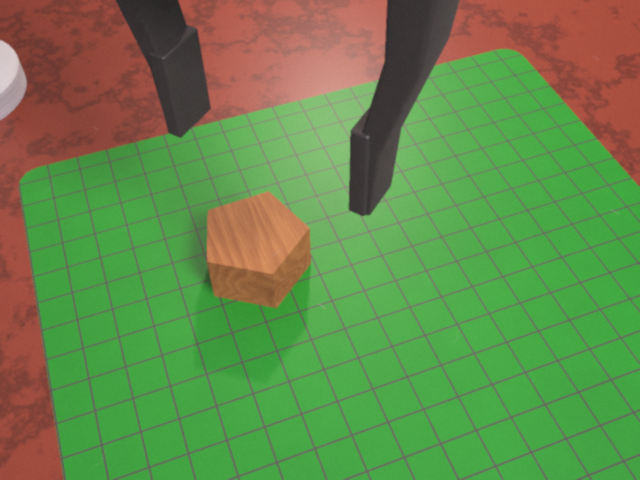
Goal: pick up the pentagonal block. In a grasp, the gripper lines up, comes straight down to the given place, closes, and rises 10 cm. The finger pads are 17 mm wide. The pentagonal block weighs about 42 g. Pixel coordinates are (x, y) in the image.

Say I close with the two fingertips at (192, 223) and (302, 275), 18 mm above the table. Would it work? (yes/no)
yes
